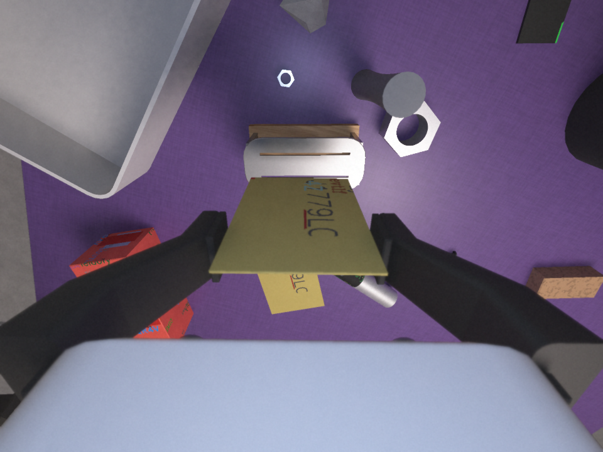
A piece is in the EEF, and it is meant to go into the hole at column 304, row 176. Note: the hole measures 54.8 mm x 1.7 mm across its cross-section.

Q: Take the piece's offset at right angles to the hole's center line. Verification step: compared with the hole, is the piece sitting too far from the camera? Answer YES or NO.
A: NO
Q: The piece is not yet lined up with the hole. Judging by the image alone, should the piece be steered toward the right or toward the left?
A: Toward the right
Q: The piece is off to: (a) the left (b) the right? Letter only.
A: a
